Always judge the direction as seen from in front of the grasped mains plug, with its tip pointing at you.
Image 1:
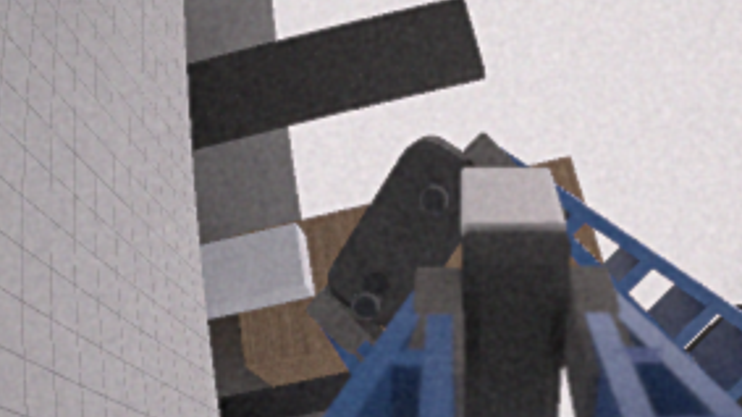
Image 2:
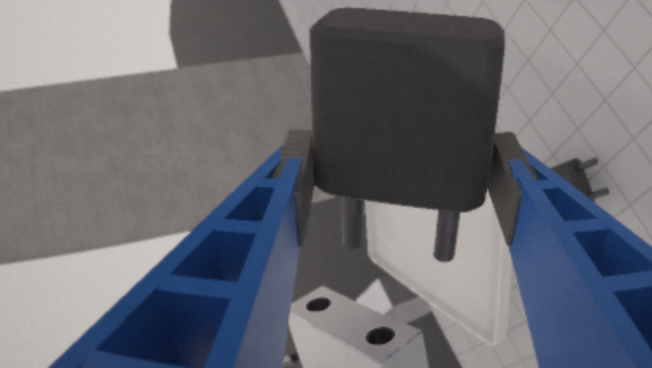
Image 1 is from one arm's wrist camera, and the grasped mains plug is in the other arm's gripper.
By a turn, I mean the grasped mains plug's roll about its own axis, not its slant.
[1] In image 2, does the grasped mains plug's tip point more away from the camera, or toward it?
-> Away

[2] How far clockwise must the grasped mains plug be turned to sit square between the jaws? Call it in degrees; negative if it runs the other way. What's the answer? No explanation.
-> 12.8

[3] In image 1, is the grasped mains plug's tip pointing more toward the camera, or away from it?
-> Toward
